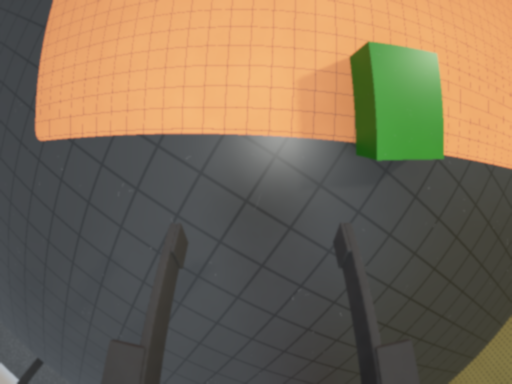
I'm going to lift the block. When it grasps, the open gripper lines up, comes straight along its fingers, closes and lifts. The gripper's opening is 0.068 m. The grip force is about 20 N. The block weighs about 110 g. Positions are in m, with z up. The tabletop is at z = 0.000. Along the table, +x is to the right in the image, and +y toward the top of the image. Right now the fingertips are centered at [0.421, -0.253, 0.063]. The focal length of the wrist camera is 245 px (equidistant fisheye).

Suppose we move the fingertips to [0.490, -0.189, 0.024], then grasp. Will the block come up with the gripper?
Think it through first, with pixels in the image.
Open fingertips: [322, 100] and [419, 111]
Their height above the table: 0.024 m
Way in: a finger hits the block at [429, 131].
Answer: No.

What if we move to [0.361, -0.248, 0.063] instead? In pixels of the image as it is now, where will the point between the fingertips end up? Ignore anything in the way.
[132, 220]

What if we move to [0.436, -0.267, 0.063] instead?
[293, 261]
